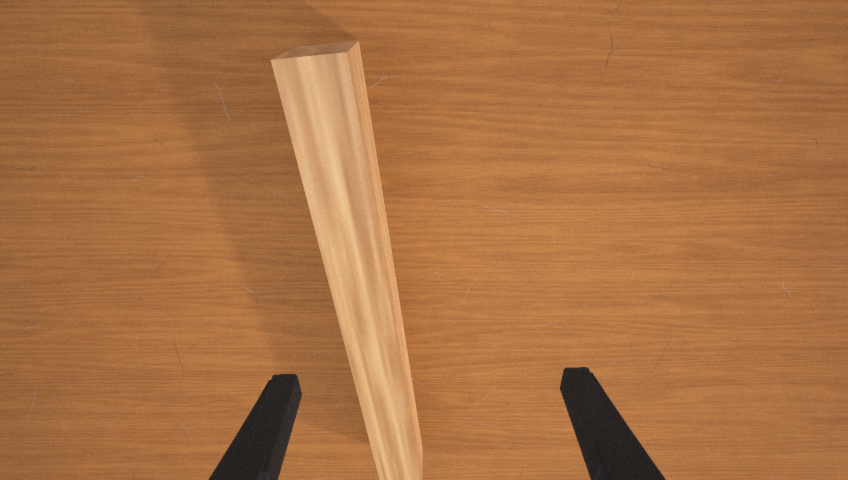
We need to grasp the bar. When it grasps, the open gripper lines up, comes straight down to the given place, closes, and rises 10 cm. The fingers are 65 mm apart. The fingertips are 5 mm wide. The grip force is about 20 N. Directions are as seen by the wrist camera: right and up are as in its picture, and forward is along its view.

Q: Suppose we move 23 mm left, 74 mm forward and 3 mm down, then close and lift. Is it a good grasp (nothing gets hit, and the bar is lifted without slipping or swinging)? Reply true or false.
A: true

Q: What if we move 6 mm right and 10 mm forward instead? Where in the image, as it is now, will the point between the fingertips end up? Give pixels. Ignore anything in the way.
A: [451, 368]

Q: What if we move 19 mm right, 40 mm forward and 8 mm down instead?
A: [484, 366]

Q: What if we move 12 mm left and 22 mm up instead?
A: [380, 292]

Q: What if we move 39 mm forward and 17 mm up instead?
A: [428, 292]
